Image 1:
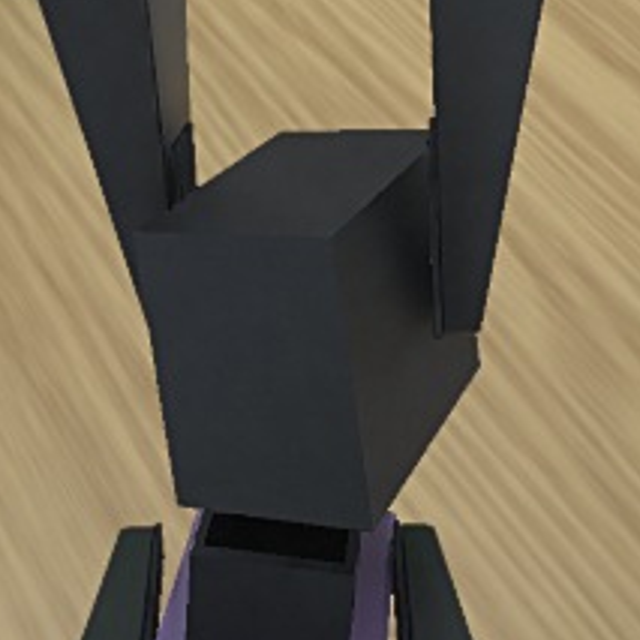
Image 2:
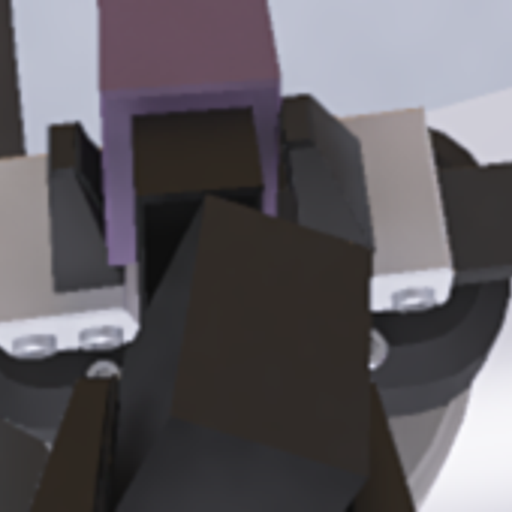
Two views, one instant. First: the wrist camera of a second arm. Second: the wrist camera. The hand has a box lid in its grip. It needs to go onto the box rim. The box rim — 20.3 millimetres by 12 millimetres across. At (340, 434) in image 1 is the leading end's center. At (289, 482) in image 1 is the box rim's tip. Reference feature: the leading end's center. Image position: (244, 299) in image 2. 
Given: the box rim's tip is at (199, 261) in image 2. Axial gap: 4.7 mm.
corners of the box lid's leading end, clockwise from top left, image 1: (315, 357), (481, 369), (374, 535), (177, 509)
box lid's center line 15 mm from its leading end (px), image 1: (314, 253)
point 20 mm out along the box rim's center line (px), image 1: (305, 247)
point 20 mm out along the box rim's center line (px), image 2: (218, 466)
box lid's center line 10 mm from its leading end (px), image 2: (232, 398)
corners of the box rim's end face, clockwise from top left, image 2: (134, 195), (264, 185), (258, 320), (139, 332)
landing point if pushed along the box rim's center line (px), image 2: (239, 257)
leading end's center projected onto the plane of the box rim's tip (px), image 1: (336, 487)
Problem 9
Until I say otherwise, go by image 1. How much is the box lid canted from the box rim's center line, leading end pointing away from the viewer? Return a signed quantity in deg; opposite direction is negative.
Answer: -3
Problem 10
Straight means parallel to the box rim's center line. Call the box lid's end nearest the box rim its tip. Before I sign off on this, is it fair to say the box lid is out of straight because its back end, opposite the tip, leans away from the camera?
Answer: Yes
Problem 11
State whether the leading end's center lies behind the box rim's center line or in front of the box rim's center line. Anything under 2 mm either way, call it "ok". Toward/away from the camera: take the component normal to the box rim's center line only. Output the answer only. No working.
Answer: ok
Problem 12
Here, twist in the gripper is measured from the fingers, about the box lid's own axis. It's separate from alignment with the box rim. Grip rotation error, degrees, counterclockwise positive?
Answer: -19°
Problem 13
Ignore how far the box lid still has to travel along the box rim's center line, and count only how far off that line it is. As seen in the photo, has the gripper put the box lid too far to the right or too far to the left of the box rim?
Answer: It has put it too far to the right.
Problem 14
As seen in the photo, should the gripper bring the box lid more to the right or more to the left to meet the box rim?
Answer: It should bring it more to the left.
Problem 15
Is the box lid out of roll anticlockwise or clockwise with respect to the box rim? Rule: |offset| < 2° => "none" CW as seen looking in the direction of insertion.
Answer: clockwise
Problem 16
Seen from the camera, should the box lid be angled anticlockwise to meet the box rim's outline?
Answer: Yes
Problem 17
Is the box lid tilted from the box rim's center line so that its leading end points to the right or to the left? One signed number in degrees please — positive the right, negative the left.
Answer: 12
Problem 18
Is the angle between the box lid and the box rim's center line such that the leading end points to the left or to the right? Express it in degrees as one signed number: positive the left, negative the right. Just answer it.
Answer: -12
